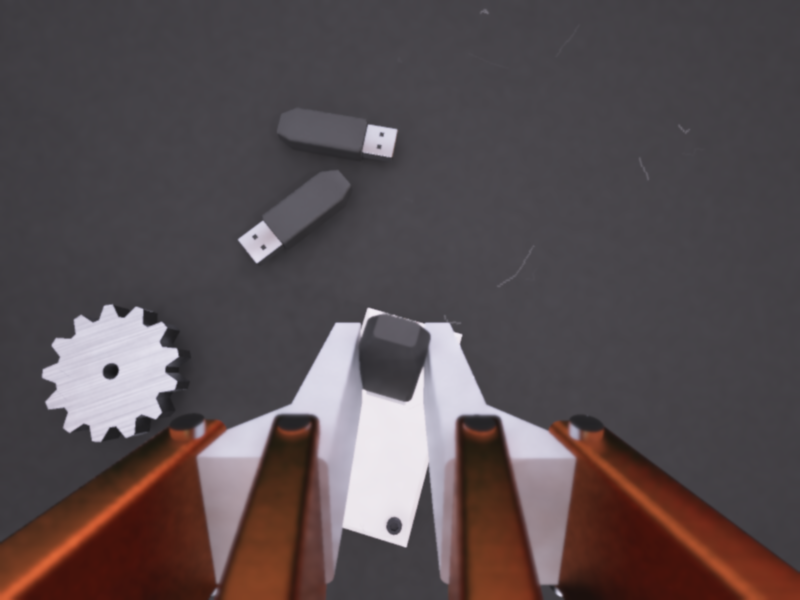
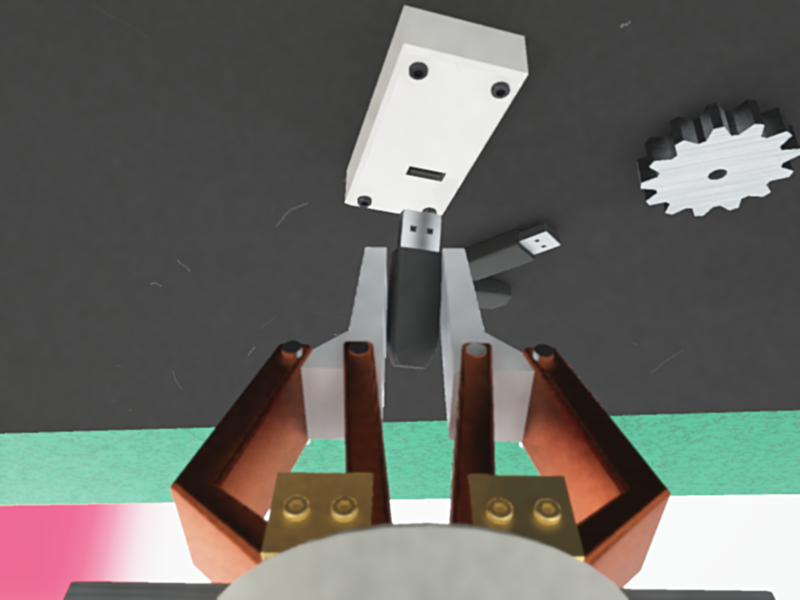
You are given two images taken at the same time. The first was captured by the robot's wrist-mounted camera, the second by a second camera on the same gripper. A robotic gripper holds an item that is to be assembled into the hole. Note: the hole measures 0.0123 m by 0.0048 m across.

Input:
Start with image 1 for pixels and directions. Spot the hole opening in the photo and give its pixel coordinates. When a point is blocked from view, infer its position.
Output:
(383, 387)
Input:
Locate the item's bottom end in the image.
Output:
(387, 393)
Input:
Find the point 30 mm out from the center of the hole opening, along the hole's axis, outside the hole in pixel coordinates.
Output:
(379, 389)
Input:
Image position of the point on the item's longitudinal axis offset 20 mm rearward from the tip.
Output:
(390, 371)
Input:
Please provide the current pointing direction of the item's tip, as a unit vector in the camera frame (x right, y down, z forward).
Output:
[-0.07, 0.47, 0.88]
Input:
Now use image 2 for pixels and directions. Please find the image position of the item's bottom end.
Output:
(420, 213)
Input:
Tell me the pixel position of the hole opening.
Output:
(425, 174)
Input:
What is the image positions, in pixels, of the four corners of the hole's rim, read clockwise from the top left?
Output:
(409, 165), (447, 173), (441, 182), (404, 174)
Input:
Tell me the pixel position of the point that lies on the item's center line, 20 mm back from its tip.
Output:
(415, 278)
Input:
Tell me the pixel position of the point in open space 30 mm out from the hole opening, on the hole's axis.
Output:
(426, 256)
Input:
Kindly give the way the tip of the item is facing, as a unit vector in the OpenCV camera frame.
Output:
[0.08, -0.98, 0.17]
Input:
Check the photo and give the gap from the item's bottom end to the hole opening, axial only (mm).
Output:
15.9
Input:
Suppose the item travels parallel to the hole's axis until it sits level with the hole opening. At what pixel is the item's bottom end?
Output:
(420, 171)
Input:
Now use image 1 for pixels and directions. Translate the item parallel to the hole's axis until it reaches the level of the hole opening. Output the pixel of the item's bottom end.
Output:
(388, 391)
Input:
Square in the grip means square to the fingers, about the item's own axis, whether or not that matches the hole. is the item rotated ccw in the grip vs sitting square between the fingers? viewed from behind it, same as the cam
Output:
no
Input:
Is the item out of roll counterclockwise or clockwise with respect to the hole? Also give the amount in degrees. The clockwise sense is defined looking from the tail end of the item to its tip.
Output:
0°
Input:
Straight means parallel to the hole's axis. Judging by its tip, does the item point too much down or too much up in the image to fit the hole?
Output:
down
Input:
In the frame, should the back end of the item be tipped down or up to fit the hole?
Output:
down
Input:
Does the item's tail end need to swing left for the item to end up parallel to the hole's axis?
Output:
yes
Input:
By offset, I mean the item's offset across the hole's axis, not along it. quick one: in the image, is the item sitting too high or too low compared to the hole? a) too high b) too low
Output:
b
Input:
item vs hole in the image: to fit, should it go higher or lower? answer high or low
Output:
high
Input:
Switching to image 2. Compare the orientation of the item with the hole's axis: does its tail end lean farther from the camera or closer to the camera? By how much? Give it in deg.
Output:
17° farther
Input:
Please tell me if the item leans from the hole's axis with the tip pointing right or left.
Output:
right
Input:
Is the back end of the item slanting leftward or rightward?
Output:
It slants leftward.
